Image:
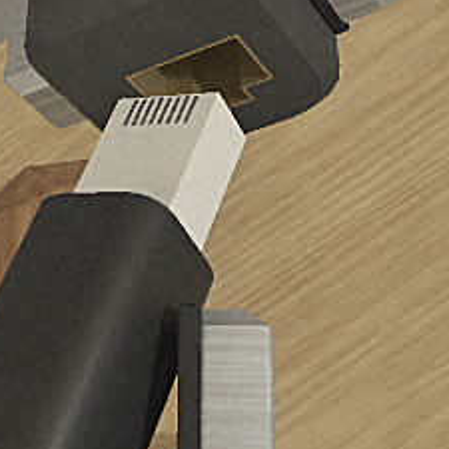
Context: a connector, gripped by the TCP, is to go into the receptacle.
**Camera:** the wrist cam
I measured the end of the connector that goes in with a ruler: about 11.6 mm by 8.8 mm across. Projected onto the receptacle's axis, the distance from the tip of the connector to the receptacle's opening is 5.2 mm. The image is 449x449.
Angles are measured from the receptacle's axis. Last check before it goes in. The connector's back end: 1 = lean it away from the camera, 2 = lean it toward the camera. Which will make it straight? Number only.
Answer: 1
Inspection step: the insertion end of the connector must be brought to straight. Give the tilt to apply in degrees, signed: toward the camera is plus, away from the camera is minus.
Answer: 2°
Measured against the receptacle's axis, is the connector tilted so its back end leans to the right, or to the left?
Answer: Left
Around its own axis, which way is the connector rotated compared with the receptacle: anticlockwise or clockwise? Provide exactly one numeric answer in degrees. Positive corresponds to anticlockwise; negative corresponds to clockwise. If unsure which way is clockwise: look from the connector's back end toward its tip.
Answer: -3
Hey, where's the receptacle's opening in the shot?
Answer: [199, 77]
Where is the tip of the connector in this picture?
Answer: [182, 116]
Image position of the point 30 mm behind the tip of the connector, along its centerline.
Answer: [66, 378]
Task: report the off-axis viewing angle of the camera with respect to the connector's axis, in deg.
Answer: 54°
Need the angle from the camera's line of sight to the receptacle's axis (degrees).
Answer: 51°
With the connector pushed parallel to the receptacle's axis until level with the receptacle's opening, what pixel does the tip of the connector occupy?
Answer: [182, 75]
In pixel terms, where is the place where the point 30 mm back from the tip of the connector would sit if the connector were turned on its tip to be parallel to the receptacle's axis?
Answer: [187, 400]
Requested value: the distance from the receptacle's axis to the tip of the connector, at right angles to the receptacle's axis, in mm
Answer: 1.8 mm
